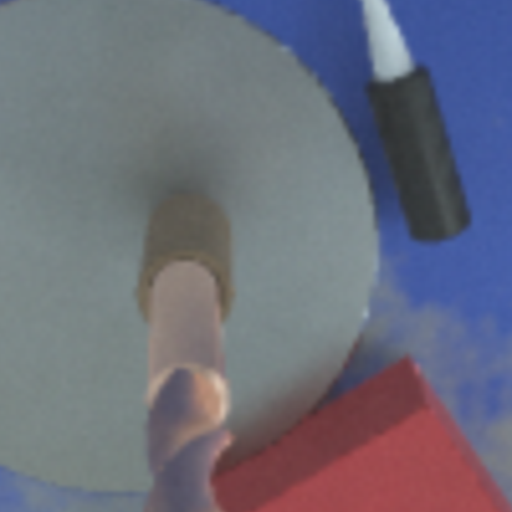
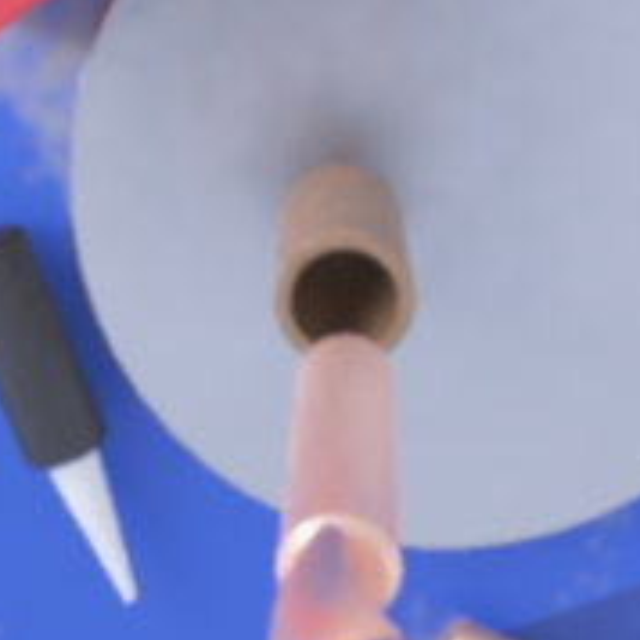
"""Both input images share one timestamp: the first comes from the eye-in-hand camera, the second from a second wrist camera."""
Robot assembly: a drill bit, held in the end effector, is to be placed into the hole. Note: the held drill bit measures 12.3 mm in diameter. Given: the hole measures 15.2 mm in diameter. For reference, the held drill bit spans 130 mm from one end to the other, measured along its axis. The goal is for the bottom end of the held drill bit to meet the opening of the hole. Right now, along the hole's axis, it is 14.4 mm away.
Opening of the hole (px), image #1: (185, 295)
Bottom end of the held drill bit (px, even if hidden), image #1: (184, 289)
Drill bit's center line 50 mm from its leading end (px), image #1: (187, 384)
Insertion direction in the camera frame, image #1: [0.00, -0.22, 0.98]
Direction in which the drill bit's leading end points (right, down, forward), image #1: [-0.02, -0.20, 0.98]
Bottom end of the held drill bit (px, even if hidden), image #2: (345, 377)
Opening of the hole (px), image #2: (344, 302)
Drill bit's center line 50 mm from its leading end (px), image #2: (339, 541)
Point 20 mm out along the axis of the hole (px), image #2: (346, 347)
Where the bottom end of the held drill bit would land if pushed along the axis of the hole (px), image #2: (344, 343)
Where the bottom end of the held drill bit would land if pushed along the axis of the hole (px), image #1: (185, 266)
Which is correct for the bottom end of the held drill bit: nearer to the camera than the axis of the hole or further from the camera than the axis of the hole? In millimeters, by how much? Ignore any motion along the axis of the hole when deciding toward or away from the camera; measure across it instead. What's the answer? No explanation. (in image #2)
Further, 5.9 mm
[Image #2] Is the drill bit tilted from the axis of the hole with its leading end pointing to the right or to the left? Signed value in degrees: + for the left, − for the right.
-2
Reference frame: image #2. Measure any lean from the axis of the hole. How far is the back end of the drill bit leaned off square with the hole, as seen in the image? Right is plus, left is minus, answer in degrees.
-2°
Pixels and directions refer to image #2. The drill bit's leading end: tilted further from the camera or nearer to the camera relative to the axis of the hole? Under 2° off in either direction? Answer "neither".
neither
